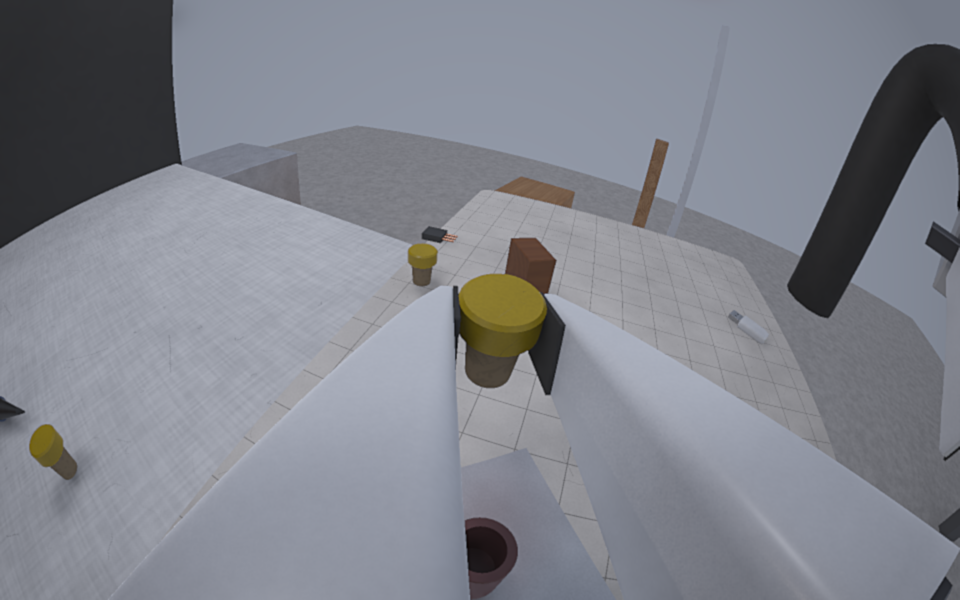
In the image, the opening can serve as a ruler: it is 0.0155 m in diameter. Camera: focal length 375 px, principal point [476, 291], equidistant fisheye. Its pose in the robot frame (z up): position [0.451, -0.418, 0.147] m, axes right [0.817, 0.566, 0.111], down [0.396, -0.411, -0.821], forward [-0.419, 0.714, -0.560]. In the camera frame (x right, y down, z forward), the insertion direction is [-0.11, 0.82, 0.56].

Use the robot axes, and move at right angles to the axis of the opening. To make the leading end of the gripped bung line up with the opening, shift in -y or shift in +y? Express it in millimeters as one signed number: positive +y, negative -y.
-30.5
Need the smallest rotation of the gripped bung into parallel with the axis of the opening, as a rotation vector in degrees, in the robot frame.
[-3, -3, 0]
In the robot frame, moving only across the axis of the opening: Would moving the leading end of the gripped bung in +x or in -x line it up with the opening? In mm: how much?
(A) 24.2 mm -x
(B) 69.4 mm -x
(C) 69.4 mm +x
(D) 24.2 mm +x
D
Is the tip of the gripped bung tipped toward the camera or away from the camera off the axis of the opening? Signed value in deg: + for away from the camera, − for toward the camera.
4
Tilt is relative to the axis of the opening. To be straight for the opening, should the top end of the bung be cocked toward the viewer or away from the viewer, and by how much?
Away from the viewer, 4°
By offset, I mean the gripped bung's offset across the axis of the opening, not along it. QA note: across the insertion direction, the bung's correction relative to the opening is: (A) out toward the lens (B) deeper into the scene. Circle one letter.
A
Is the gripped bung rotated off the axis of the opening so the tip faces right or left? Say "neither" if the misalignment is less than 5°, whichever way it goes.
neither
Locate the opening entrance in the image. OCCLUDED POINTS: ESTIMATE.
[481, 549]
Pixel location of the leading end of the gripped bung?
[487, 369]
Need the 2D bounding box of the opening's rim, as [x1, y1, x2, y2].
[454, 526, 507, 573]
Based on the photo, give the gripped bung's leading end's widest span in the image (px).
47 px
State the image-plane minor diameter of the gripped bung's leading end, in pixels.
35 px
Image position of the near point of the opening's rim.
[475, 572]
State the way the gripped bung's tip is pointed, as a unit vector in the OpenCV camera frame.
[-0.12, 0.78, 0.62]
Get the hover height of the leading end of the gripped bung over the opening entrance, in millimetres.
38.1 mm
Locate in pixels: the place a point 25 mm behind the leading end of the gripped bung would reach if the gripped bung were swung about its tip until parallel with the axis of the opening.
[501, 296]
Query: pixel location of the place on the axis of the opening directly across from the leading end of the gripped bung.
[503, 500]
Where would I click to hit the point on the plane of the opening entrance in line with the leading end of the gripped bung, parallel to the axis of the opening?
[473, 443]
